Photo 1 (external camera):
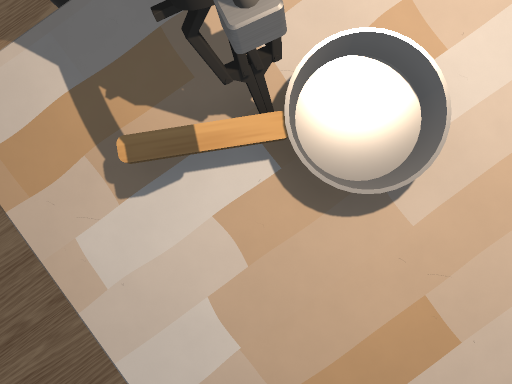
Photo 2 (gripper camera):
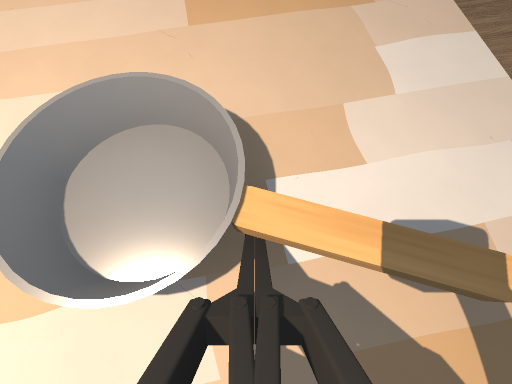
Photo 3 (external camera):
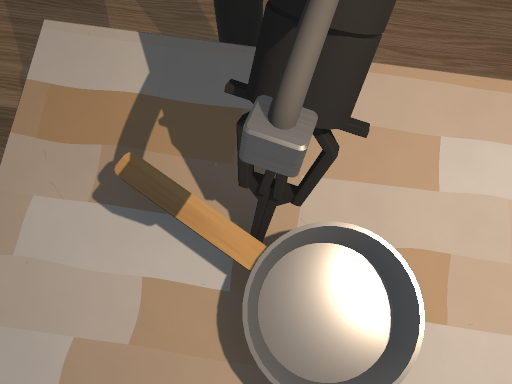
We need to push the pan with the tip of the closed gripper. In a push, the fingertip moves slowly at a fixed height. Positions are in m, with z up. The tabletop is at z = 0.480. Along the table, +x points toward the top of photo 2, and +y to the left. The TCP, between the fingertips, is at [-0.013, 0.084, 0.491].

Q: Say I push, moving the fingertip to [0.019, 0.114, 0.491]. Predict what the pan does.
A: It slides, and turns counterclockwise by about 15° (seen from above).

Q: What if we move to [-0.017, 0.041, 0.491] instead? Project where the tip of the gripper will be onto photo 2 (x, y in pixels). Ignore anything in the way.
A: [328, 248]

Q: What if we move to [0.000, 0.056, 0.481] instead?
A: [298, 223]
